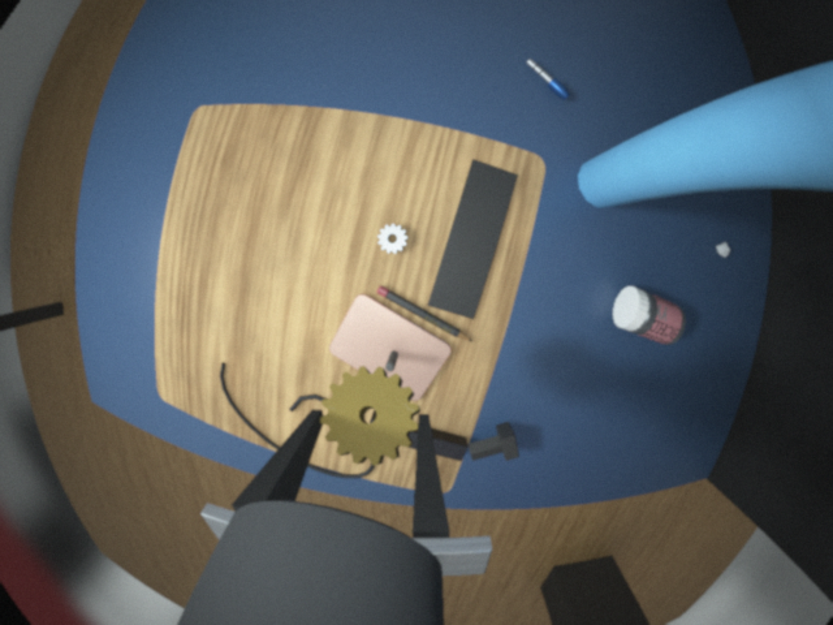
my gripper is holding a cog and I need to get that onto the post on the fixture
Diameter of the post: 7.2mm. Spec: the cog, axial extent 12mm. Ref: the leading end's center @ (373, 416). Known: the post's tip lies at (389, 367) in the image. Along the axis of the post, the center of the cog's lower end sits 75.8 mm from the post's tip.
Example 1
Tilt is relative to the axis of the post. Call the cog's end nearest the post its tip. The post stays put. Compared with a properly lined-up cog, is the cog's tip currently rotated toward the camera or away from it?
The tip is rotated 31° away from the camera.
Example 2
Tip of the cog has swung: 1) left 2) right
2
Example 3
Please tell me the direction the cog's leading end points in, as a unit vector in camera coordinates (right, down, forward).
[0.05, 0.42, 0.91]
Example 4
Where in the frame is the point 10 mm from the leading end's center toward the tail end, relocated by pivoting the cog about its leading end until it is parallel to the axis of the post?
(370, 426)
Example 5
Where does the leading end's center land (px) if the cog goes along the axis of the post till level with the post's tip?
(389, 367)
